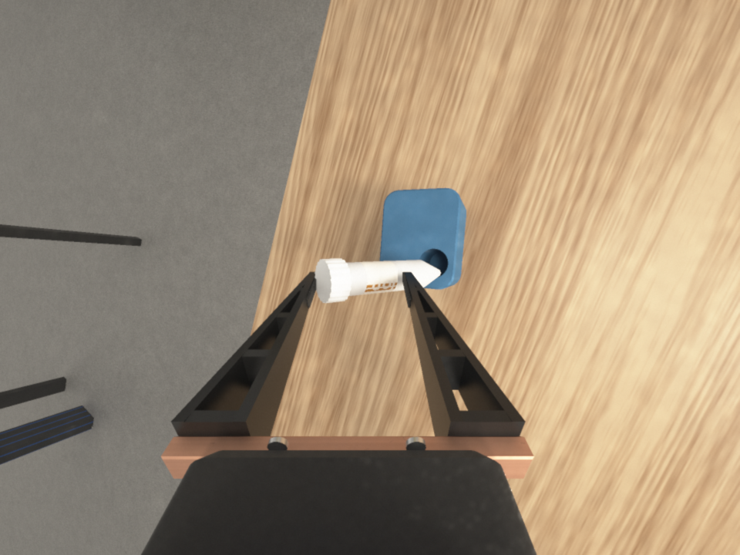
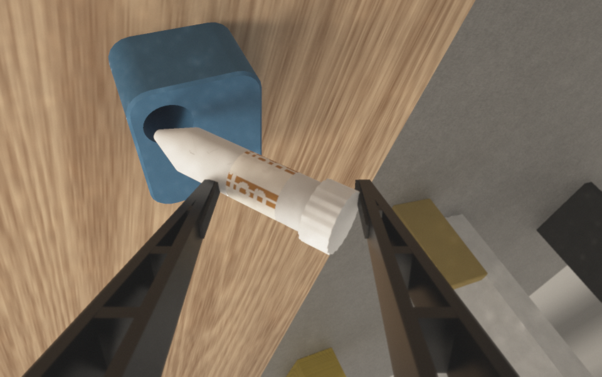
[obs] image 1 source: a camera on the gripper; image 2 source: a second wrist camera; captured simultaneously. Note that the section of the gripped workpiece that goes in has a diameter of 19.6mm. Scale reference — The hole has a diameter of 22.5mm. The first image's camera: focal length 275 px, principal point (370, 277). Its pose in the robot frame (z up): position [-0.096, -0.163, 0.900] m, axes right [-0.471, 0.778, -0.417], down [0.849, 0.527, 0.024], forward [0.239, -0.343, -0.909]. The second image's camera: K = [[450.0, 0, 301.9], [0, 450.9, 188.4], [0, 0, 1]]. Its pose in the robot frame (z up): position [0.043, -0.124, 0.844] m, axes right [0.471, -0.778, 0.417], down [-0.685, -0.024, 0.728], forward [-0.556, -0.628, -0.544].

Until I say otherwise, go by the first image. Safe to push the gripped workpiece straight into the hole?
No. Swing the gripped workpiece's tail end 34 deg right and 3 deg up in the image, pivoting on its tip. Move the gripped workpiece 6 mm left and 7 mm up in the image. Then slide it straight in.
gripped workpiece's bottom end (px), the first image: (437, 272)
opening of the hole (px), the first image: (433, 263)
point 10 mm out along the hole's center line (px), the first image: (430, 263)
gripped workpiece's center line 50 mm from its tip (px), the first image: (380, 277)
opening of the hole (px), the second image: (169, 125)
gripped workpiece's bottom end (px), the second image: (158, 135)
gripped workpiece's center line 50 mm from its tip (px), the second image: (255, 181)
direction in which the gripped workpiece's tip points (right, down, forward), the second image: [-0.85, -0.39, 0.35]
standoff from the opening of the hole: 11 mm
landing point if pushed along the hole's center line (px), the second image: (151, 117)
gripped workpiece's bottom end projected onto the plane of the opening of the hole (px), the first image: (440, 272)
